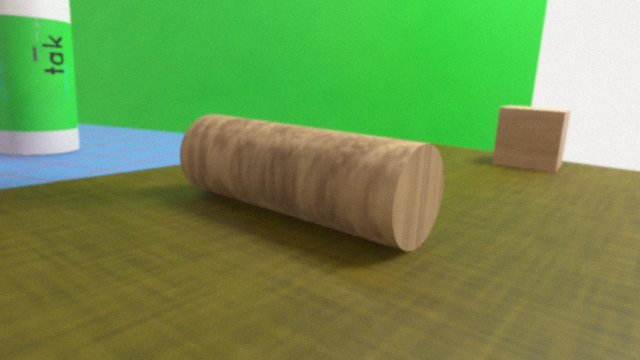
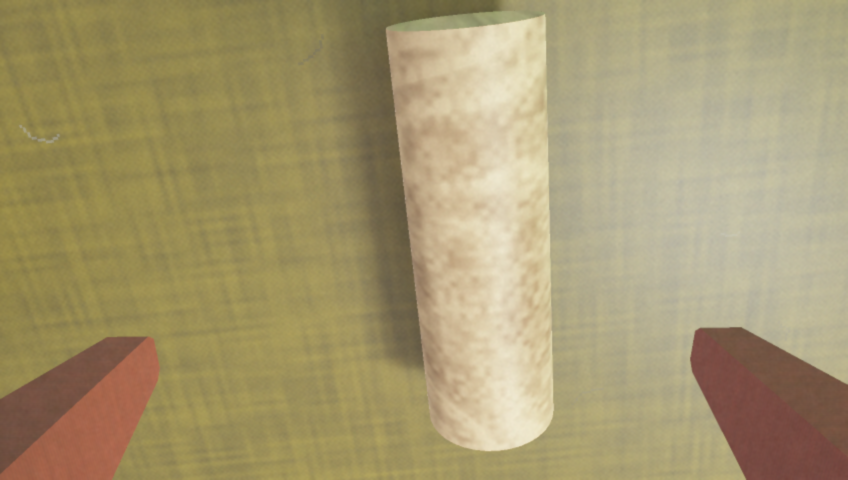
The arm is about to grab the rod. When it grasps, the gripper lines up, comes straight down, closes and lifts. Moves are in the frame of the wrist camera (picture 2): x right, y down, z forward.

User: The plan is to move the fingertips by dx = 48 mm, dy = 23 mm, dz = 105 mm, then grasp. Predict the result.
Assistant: A finger hits the rod on the way in.

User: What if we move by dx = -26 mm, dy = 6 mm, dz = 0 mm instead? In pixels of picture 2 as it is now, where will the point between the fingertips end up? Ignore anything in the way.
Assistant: (252, 392)

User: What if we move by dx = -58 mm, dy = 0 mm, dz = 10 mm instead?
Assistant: (73, 338)

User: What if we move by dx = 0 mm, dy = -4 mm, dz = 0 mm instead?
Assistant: (424, 325)

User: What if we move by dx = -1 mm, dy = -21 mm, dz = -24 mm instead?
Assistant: (414, 196)

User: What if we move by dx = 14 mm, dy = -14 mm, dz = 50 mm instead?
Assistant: (485, 251)

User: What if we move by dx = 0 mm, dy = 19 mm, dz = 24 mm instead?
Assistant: (424, 430)

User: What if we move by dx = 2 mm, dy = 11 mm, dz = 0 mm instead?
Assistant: (437, 421)

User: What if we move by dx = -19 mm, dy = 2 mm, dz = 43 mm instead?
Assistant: (335, 323)
